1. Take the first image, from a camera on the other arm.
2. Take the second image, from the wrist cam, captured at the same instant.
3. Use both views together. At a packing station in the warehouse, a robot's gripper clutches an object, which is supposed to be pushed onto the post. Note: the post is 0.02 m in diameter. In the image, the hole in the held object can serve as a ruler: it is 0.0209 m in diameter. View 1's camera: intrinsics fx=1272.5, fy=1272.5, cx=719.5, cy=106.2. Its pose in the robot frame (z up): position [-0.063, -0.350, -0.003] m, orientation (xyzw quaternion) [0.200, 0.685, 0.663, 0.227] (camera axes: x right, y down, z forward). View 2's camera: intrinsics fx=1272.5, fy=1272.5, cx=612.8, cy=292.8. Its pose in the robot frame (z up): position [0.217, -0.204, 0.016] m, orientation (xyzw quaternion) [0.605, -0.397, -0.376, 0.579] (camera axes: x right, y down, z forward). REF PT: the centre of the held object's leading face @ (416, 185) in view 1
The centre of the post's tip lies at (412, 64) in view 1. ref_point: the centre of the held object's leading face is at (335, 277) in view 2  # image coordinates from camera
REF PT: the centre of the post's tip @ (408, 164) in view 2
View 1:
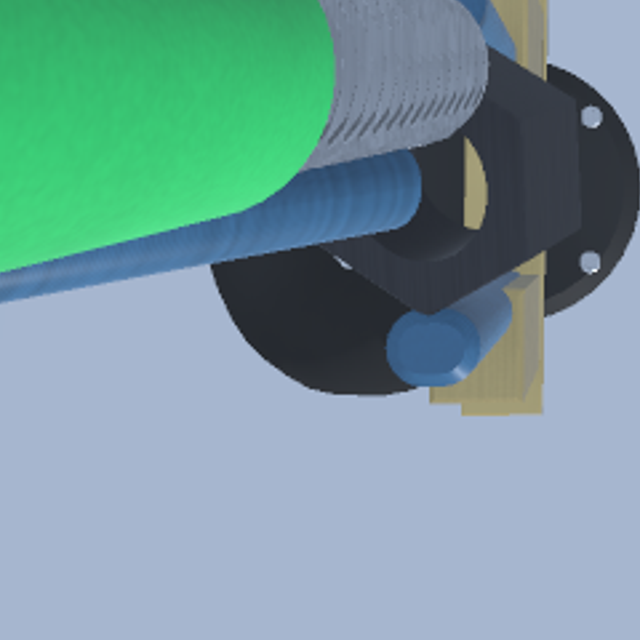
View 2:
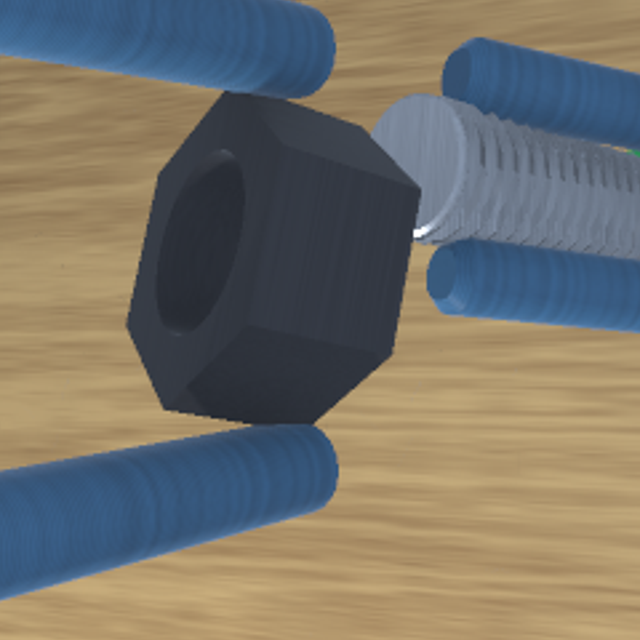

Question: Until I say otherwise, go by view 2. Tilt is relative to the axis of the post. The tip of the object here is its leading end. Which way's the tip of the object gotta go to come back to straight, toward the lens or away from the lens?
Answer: Away
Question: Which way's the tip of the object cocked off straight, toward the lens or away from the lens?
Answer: Toward
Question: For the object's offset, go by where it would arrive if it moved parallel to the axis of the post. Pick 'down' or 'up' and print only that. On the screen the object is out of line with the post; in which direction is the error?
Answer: down
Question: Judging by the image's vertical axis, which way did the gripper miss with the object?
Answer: Down
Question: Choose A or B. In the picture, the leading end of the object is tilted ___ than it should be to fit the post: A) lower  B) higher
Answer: A
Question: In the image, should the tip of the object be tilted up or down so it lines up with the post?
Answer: up
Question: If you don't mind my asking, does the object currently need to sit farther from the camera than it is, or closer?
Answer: farther
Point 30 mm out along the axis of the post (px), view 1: (485, 62)
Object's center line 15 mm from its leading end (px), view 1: (471, 163)
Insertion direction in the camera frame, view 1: [-0.11, 0.04, -0.99]
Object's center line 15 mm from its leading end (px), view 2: (215, 246)
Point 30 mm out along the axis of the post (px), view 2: (211, 117)
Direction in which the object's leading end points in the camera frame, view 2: [0.74, 0.22, 0.64]
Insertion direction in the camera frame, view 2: [0.60, 0.10, 0.79]
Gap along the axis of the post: 14.8 mm
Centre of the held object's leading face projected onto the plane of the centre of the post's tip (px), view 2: (425, 289)
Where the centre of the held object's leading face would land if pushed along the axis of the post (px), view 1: (374, 198)
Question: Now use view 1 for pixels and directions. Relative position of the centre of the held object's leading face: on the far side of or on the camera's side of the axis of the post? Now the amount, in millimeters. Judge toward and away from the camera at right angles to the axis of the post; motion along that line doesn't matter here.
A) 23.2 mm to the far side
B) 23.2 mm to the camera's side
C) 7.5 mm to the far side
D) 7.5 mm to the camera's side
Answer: C
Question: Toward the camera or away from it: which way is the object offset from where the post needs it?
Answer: Away
